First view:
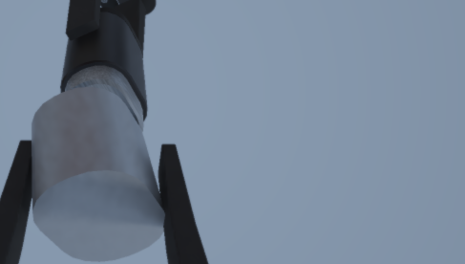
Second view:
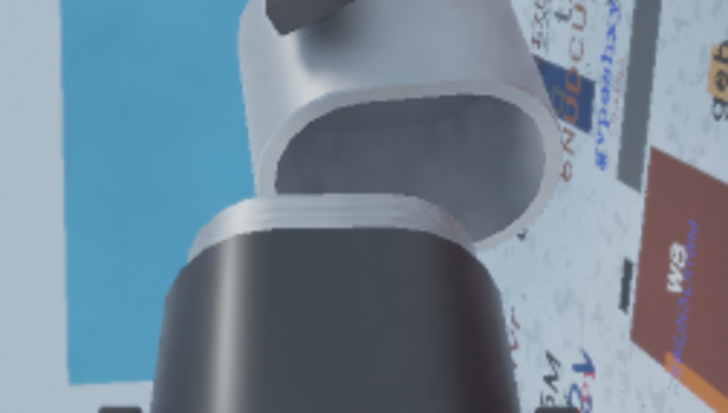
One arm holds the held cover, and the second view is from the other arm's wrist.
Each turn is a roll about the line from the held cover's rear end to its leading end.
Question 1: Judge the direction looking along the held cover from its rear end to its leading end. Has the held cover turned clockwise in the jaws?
no
